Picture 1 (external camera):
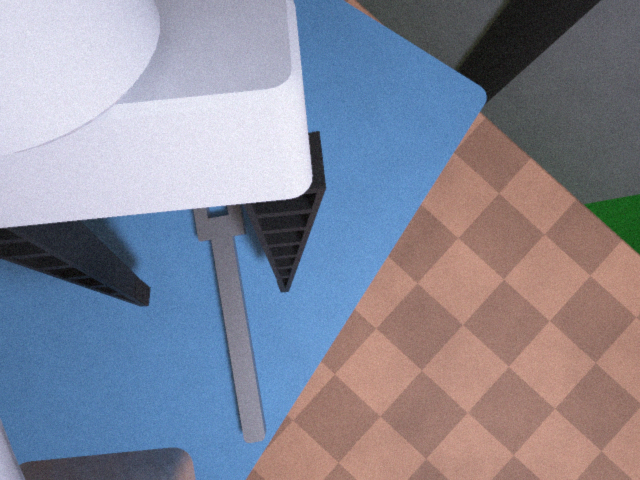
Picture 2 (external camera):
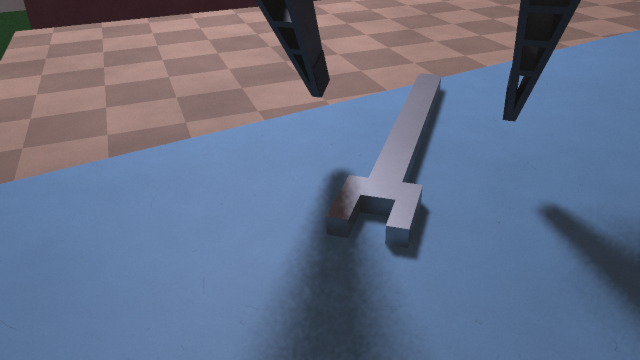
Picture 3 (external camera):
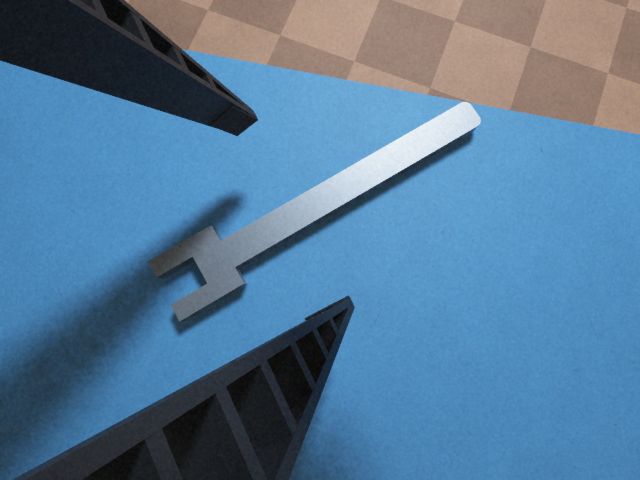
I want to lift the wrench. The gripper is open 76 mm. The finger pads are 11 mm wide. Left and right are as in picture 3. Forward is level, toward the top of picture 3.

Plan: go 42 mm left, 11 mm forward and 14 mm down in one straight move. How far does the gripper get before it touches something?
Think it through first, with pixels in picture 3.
Path of the gripper's tip: (290, 211) to (192, 194)
Height above the table: 31 mm to 17 mm
Nothing is in the way.
Answer: All the way
